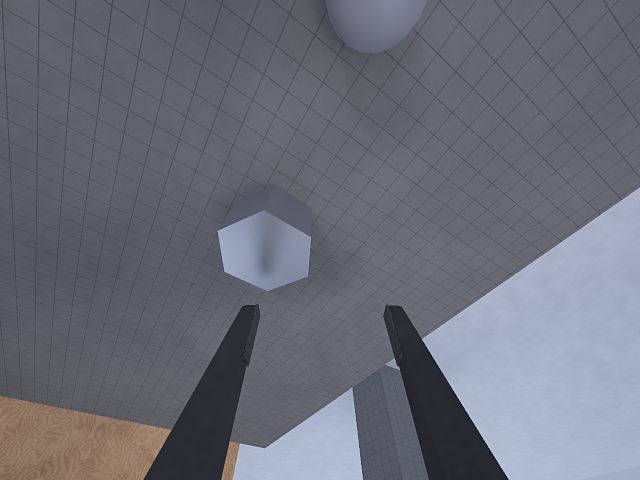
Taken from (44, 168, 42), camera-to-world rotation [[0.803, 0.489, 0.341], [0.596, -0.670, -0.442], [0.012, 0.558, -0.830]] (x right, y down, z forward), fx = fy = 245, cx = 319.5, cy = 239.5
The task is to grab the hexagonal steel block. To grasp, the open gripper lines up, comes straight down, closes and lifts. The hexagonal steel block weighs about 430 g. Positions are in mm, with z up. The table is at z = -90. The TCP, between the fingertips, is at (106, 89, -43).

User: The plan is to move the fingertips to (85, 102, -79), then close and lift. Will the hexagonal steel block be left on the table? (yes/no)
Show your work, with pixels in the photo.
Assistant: Open fingertips: (251, 232) and (361, 234)
Their height above the table: 11 mm
Way in: a finger hits the hexagonal steel block at (240, 248).
Answer: yes

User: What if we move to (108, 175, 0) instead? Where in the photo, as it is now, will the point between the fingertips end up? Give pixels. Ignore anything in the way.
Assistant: (570, 253)

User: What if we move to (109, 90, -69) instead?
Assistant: (326, 275)

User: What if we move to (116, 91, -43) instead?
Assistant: (339, 315)

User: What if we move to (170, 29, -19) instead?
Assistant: (348, 431)

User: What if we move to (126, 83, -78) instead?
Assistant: (341, 285)
